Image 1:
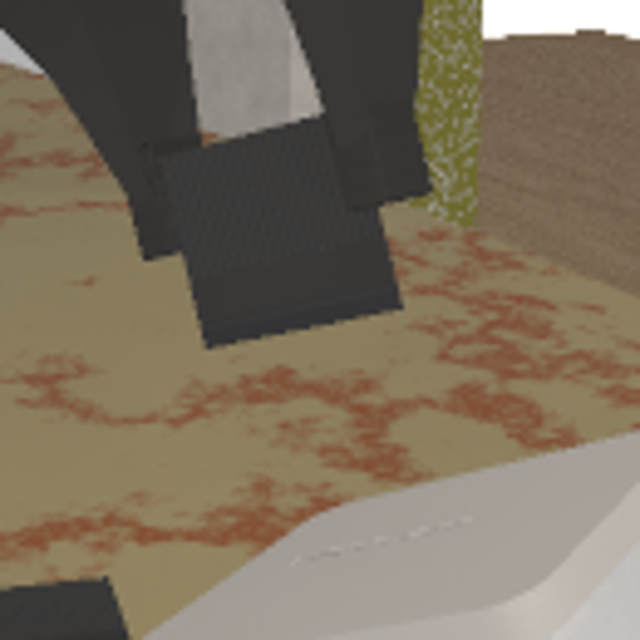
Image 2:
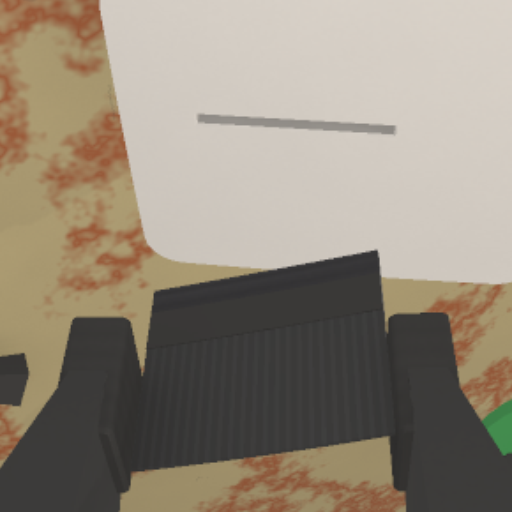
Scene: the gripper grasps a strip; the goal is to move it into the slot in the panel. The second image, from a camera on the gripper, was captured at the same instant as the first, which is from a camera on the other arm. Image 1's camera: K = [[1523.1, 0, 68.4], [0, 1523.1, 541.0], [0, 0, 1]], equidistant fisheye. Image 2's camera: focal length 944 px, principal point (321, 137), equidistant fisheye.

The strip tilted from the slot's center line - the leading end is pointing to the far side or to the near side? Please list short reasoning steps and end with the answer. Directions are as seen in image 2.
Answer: If it were straight, the strip would be seen about 51° from end-on
It's seen about 45° from end-on
Its tail end leans 51 - 45 = 6° to the near side, so its leading end points to the far side
Answer: far side

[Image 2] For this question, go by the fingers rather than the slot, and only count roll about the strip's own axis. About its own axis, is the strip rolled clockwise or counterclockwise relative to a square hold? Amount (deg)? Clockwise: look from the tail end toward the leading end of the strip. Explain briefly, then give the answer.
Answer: Across its leading end, its midline runs from (157, 293) to (376, 252)
Square in the fingers, that would run from (151, 275) to (378, 271)
So it's rolled about 13° counterclockwise
Answer: counterclockwise, 13°

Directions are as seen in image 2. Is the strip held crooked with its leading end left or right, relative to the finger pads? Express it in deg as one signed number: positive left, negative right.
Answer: 0

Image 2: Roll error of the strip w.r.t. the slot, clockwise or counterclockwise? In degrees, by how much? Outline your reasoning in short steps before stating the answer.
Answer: Across its leading end, its midline runs from (157, 293) to (376, 252)
Matched to the slot, that would run from (151, 275) to (378, 271)
So it's rolled about 13° counterclockwise
Answer: counterclockwise, 13°

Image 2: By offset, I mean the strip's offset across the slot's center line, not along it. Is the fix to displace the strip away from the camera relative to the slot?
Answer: Yes

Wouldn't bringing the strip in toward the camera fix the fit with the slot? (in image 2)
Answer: No

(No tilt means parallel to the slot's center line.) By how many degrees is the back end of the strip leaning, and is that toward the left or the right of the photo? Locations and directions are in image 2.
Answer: 6°, toward the right.

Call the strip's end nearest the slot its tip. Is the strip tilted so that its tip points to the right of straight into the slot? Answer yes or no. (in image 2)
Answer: no
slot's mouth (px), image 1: (378, 541)
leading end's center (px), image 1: (302, 329)
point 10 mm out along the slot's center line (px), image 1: (352, 475)
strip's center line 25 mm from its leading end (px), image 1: (258, 151)
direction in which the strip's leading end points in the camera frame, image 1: [0.25, 0.95, 0.17]
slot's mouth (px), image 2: (294, 125)
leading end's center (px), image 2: (264, 274)
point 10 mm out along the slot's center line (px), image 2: (285, 171)
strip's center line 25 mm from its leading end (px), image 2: (259, 434)
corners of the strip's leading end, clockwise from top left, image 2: (156, 290), (375, 250), (376, 255), (158, 295)
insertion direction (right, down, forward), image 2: [0.10, -0.67, 0.74]
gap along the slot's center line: 31.0 mm
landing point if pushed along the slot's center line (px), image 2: (293, 115)
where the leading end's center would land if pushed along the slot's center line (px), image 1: (386, 535)
